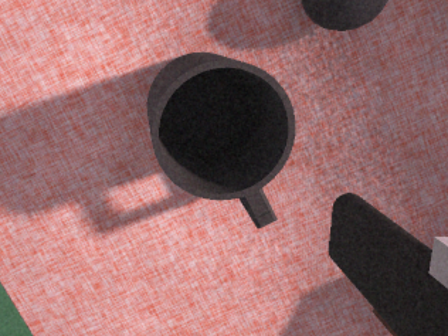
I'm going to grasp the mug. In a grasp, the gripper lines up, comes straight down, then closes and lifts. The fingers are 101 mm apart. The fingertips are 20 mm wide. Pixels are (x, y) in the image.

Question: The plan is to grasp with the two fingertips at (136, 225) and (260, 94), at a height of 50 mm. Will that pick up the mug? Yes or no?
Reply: No
